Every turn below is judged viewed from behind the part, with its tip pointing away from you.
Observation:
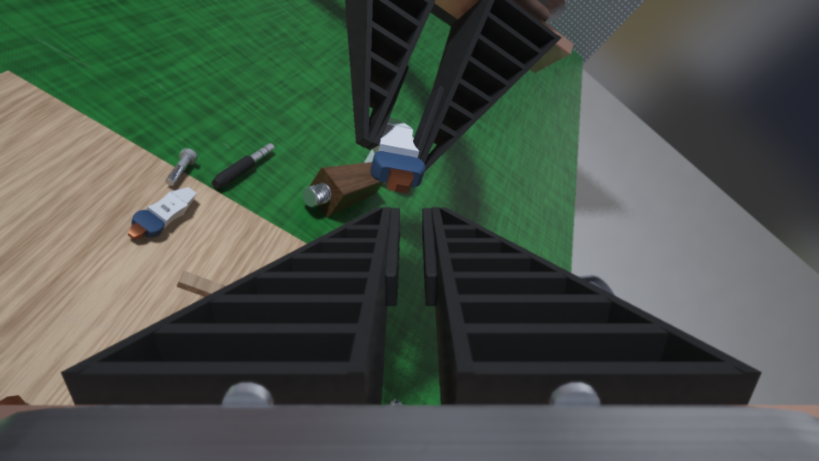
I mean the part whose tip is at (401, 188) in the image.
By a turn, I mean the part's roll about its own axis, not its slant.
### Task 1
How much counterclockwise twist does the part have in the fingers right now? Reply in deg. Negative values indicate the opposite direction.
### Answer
-18
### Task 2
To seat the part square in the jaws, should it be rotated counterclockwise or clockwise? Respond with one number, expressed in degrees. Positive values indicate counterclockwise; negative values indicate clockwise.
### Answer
18
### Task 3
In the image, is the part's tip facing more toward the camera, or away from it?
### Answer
Toward
